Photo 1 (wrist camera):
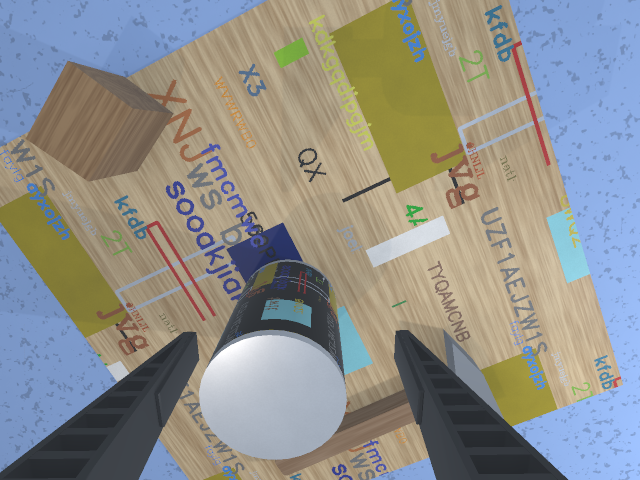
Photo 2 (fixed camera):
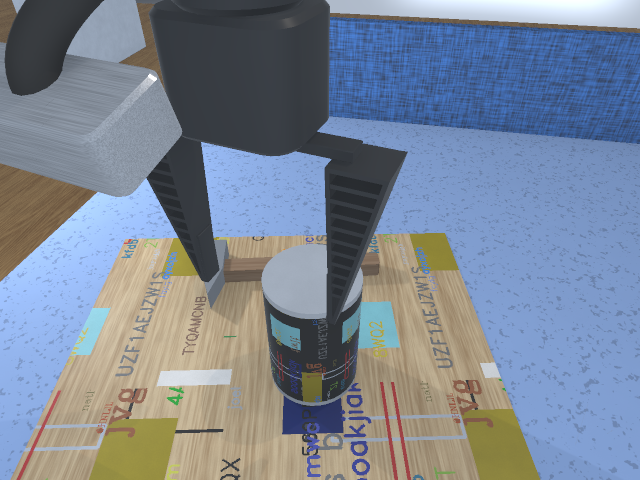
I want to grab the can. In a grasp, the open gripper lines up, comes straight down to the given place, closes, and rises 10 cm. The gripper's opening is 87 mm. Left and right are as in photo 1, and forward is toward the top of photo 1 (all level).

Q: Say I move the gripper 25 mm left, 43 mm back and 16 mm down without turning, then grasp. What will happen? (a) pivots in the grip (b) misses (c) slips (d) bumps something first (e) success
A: d

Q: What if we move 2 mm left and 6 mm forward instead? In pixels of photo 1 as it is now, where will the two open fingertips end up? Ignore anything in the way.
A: (191, 333) and (390, 331)

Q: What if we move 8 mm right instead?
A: (215, 345) and (411, 344)
